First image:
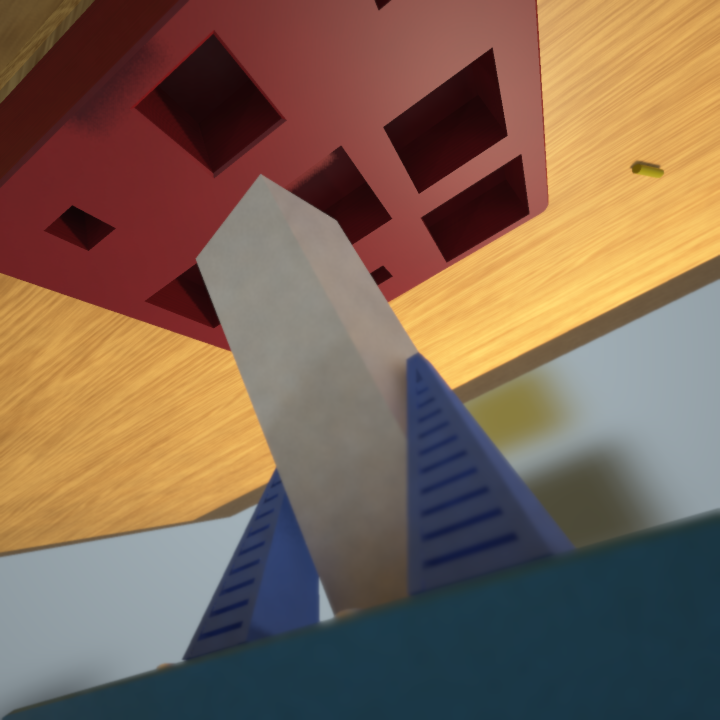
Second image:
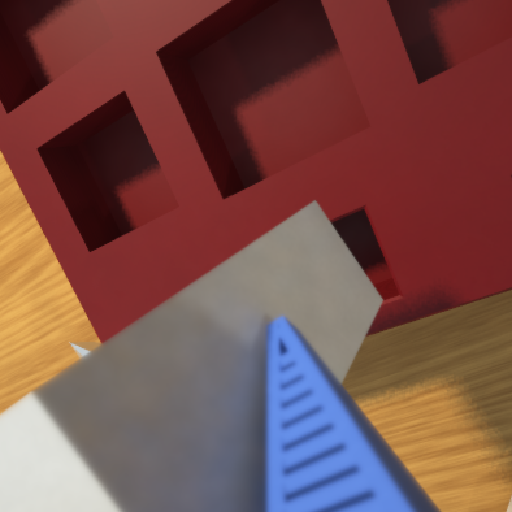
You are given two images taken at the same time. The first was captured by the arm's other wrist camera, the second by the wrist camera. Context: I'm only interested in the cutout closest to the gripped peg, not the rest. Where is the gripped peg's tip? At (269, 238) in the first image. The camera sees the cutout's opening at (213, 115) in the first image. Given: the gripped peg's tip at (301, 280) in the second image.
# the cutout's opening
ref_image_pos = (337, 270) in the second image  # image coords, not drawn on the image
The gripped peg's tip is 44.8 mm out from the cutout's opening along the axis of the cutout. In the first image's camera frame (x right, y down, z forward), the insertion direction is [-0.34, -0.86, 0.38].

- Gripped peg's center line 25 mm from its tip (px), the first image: (302, 303)
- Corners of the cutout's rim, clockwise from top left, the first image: (134, 109), (213, 35), (282, 120), (213, 175)
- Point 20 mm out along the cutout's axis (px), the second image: (328, 286)
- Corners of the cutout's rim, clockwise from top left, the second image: (277, 246), (364, 209), (399, 295), (312, 326)
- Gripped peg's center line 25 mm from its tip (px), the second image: (268, 314)
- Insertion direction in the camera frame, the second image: [0.34, -0.33, 0.88]
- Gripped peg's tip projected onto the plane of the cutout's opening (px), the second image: (326, 245)
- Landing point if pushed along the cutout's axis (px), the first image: (234, 135)

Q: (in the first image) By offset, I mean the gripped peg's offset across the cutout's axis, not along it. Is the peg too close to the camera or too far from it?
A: Too far

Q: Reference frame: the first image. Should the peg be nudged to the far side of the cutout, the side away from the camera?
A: No

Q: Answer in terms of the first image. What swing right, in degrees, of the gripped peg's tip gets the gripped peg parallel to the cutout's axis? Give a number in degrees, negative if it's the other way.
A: 6.1

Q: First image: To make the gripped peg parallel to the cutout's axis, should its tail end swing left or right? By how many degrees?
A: 6.1° left

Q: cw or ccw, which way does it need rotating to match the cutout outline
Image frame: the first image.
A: cw

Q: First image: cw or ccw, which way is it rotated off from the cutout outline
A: ccw

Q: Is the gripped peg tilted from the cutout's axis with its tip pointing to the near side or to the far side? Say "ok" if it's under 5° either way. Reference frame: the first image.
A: ok

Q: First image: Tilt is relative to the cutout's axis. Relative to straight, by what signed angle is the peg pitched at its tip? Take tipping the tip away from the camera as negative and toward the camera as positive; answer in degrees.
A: -3.4°

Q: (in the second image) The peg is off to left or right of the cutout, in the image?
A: Left

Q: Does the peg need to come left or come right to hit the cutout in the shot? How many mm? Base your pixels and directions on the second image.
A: Right, 4 mm
